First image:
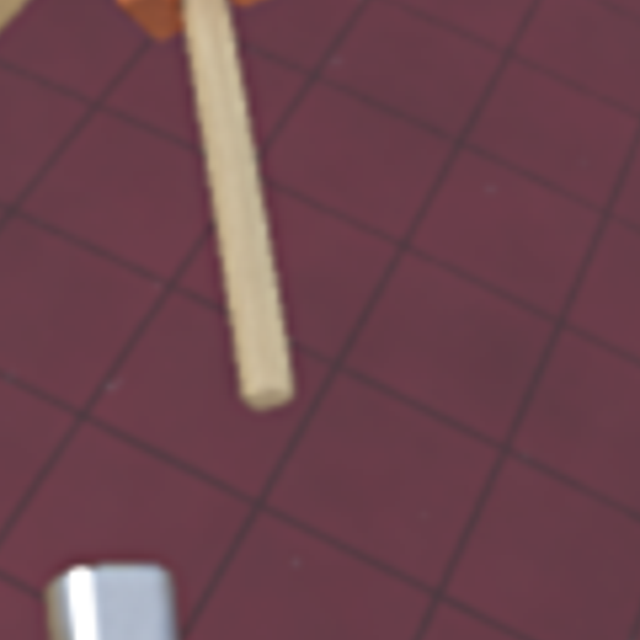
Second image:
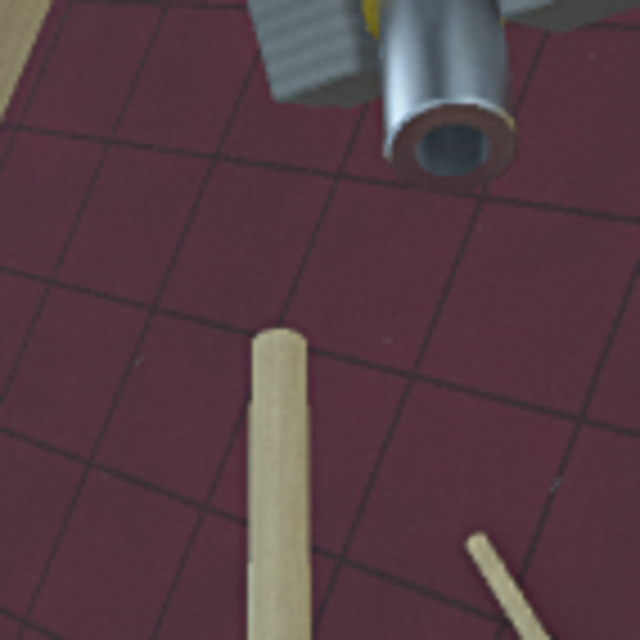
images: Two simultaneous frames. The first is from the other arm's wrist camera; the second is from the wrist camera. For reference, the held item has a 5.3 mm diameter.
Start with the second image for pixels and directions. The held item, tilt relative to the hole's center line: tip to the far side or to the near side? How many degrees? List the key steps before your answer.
If it were straight, the held item would be seen about 51° from end-on
It's seen about 51° from end-on
Its rear end leans 51 - 51 = 0°
Final answer: 0°
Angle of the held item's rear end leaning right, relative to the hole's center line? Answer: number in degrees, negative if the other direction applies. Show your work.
Tip at (279, 344)
30 mm back along its center line: (279, 623)
If it were straight, that would be at (279, 623)
The difference has a component of 0.0 px right
At about 11.9 px/mm, that's 0.0 / 11.9 = 0.0 mm
Its rear end leans asin(0.0 / 30) = 0° that way
Final answer: 0
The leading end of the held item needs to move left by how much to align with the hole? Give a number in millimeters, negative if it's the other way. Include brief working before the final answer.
Tip at (279, 344), hole at (452, 150)
Gap along the axis ≈ 18.0 mm
Pushed straight in, it lands at (279, 208)
Its miss has a component of 175.7 px left
Scale that way ≈ 9.93 px/mm
Offset = 175.7 / 9.93 = 17.7 mm
Final answer: -17.7
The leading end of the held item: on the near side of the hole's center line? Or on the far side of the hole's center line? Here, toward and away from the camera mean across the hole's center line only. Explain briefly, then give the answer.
The second image: tip at (279, 344), hole at (452, 150)
The first image: tip at (269, 398), hole at (109, 582)
Let g be the gap along the axis, d the offset away from the second image's camera, and s the offset to the right in the second image
s ≈ -17.7 mm
In the second image it looks 16.3 mm out along the axis: 0.7 g + 0.72 d + 0.06 s = 16.3
In the first image it looks 17.5 mm out along the axis: 0.96 g - 0.25 d - 0.11 s = 17.5
Solving: g = 17.9 mm, d = 6.7 mm
Final answer: far side
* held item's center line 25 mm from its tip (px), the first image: (236, 196)
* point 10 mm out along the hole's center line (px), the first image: (99, 491)
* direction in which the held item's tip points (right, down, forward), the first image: [0.10, 0.94, -0.34]
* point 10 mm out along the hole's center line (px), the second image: (460, 224)
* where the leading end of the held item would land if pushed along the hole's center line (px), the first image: (293, 559)
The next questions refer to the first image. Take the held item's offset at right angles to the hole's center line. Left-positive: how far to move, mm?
19.0 mm
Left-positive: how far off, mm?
-19.0 mm
